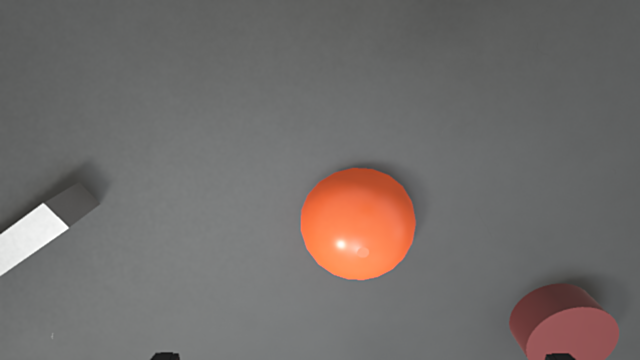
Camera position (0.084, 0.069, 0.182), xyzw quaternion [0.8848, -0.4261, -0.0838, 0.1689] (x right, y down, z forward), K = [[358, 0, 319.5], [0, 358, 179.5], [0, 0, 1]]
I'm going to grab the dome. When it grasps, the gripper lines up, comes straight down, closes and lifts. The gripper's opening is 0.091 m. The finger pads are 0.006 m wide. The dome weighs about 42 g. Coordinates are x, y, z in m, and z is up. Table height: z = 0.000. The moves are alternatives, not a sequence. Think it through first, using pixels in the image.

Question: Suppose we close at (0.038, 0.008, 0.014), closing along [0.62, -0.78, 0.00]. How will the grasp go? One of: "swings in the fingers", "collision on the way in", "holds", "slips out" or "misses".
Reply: Open fingertips: (270, 192) and (447, 192)
Their height above the table: 0.014 m
Way in: clear.
The fingers overlap it by 0.011 m from their tips.
They meet a corner or a slope.
That's too steep for friction to hold.
Answer: slips out

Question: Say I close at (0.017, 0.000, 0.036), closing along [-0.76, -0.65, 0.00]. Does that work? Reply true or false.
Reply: Open fingertips: (347, 161) and (348, 325)
Their height above the table: 0.036 m
Way in: clear.
Between the pads: nothing. They close 0.004 m short of it.
Answer: false
